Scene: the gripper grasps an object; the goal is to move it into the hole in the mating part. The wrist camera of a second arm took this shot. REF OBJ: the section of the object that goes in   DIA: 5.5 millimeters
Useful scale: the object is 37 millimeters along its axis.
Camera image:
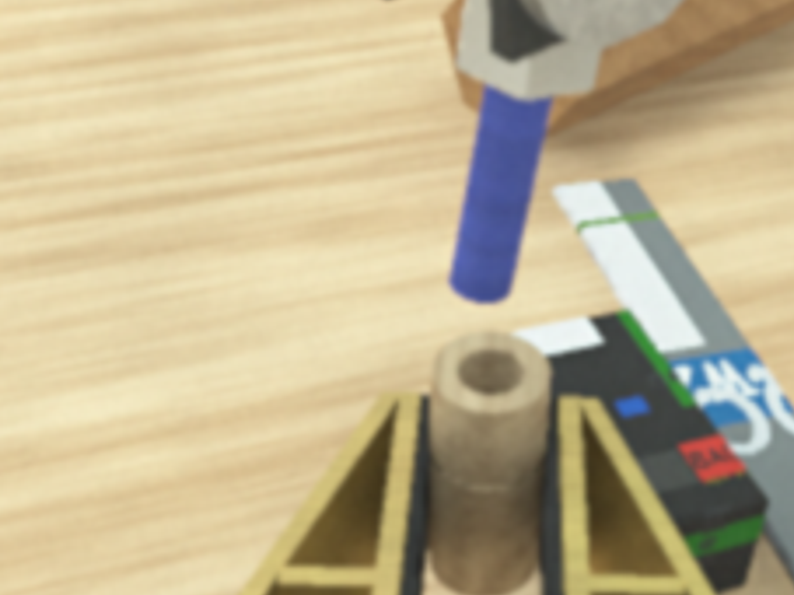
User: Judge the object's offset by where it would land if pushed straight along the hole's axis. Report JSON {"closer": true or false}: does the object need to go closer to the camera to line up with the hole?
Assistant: {"closer": false}
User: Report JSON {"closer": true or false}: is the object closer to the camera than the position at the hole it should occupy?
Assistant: {"closer": true}
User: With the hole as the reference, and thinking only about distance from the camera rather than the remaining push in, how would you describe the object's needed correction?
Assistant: Further from the camera
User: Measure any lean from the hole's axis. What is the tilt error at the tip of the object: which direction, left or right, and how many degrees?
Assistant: Left, 7°
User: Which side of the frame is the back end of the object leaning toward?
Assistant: Right
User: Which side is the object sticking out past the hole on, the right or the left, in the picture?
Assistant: left
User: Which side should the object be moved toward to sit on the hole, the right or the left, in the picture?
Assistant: right
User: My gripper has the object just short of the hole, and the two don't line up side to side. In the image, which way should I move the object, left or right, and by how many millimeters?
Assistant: Right, 1 mm
